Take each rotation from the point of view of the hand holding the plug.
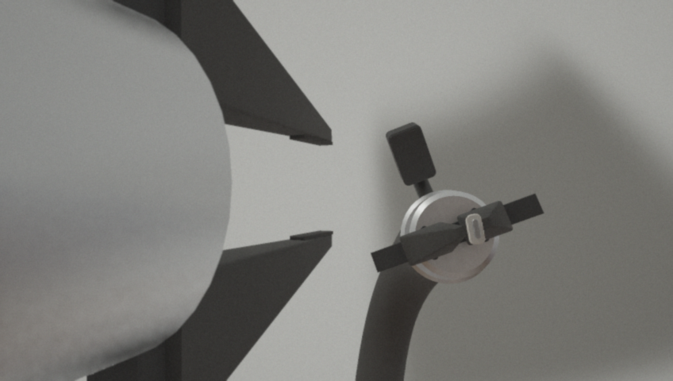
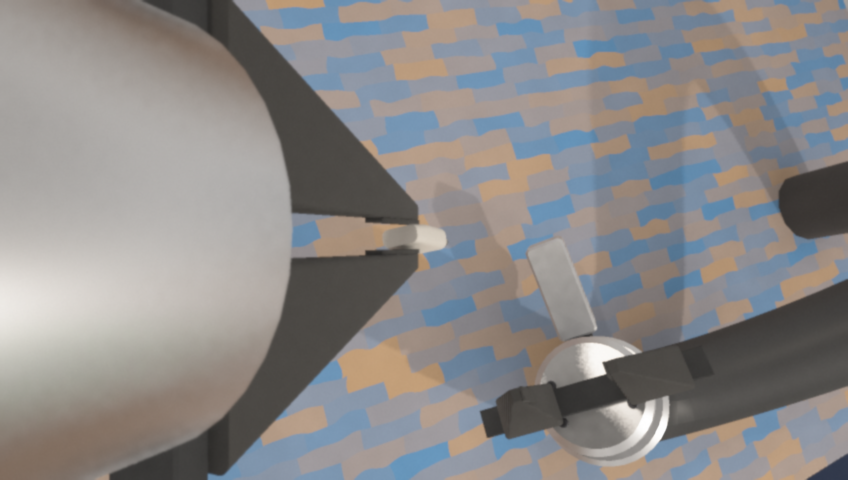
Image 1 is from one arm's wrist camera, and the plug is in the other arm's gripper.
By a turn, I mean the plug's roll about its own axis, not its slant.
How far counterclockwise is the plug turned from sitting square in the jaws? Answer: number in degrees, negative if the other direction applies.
11

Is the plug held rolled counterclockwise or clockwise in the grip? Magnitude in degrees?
Counterclockwise, 11°
